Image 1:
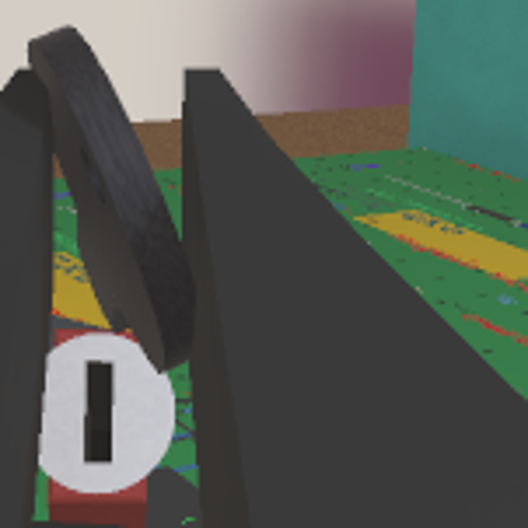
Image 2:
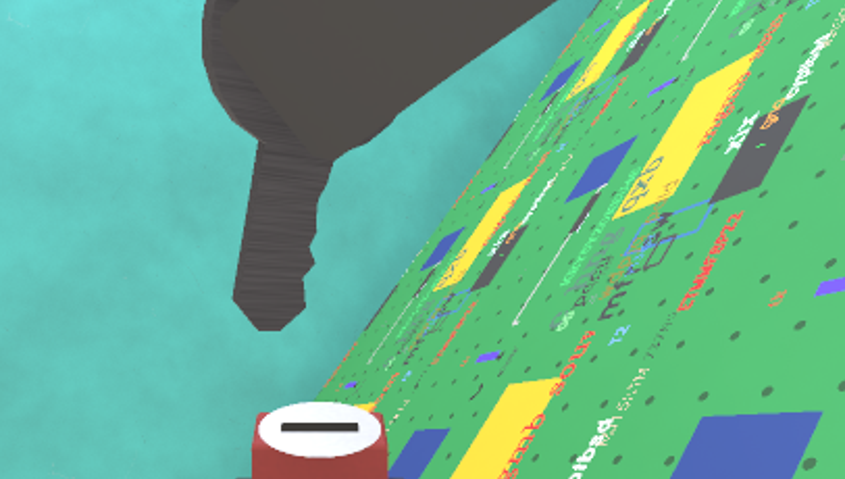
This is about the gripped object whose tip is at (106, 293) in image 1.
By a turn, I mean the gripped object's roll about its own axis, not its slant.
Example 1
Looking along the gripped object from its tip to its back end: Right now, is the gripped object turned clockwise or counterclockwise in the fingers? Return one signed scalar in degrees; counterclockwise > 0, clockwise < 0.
-24.3

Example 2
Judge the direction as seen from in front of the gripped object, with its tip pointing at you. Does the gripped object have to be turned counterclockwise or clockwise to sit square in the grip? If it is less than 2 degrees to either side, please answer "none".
Counterclockwise
